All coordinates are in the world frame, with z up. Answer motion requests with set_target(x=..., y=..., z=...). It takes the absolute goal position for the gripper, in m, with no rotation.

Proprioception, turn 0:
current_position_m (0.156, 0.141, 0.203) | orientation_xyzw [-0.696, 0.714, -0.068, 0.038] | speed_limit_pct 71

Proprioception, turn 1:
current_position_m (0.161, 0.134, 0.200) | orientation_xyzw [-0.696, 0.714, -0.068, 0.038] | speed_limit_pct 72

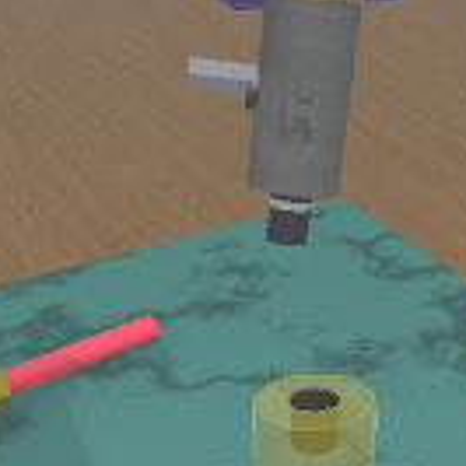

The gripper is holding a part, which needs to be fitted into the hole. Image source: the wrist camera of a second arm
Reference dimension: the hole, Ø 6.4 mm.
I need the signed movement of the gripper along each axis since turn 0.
(0.005, -0.007, -0.003)
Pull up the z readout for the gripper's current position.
0.200 m
